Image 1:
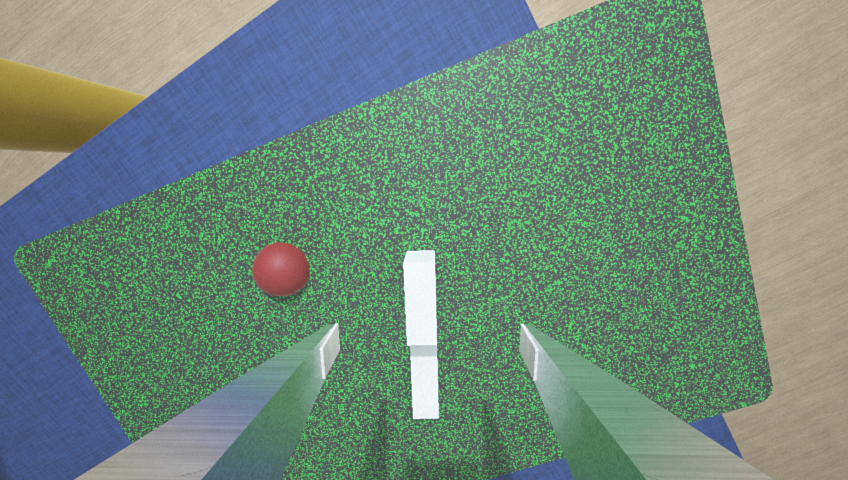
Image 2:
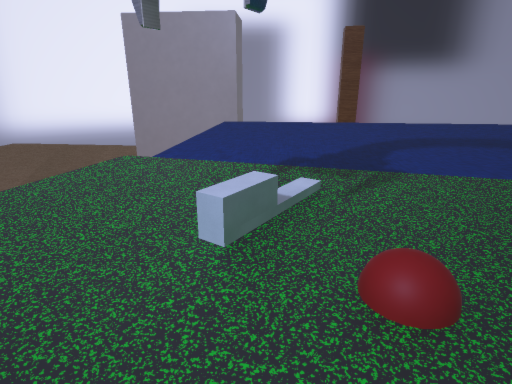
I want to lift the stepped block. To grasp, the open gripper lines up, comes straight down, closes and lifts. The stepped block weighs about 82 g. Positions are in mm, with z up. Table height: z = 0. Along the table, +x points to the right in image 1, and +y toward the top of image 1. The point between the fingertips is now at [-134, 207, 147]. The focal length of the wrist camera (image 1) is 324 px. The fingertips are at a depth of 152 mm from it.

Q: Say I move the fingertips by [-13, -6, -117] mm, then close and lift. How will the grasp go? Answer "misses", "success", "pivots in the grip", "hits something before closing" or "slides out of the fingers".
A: success

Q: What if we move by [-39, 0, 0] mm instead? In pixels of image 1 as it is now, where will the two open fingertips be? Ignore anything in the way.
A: [258, 335] and [436, 336]

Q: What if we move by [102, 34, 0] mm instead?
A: [562, 269] and [759, 269]
